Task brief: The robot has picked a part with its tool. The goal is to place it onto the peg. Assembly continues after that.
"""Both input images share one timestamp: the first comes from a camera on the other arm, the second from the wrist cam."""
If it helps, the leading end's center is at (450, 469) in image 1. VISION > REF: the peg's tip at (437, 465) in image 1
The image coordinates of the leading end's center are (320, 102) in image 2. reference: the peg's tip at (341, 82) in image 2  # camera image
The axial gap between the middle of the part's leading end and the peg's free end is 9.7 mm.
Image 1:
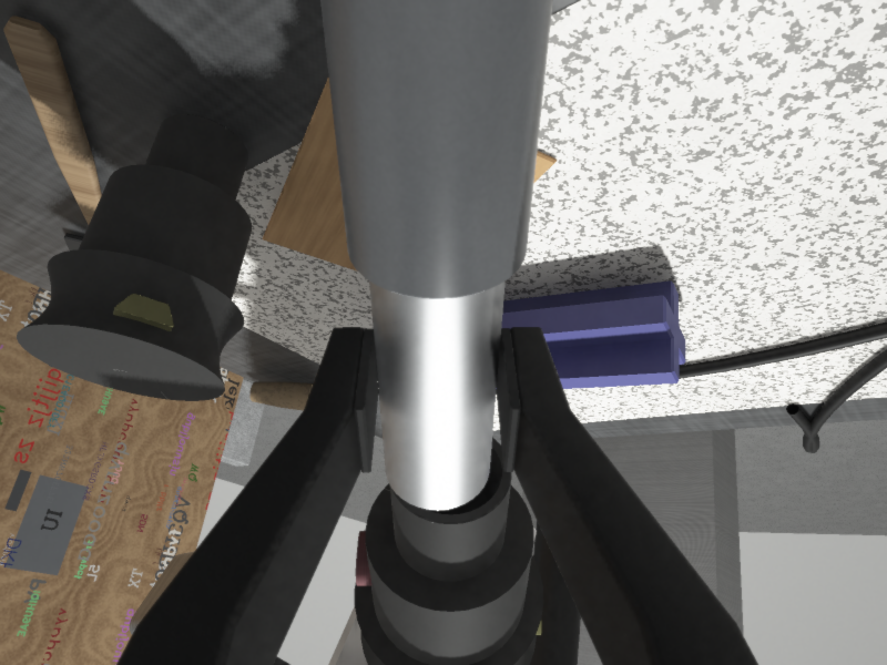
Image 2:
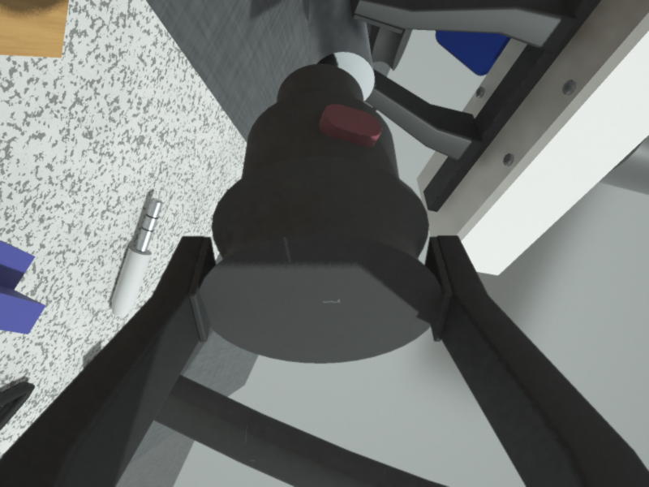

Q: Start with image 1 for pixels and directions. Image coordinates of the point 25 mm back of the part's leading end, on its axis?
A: (449, 532)

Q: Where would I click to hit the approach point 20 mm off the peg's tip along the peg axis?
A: (437, 522)

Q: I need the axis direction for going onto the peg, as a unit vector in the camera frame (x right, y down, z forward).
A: [0.01, -0.75, -0.66]

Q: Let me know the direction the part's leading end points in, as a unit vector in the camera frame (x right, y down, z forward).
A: [0.00, -0.74, -0.68]

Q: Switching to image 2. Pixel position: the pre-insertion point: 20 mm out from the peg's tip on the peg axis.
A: (345, 122)

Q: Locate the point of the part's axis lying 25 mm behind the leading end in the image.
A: (320, 159)

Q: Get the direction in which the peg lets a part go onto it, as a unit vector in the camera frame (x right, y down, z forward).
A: [-0.02, -0.78, 0.62]

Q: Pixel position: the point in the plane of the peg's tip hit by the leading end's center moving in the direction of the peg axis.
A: (319, 83)

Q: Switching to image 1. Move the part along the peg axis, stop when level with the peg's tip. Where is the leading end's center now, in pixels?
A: (450, 439)

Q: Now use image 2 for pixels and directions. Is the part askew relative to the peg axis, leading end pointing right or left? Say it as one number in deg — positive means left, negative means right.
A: -1
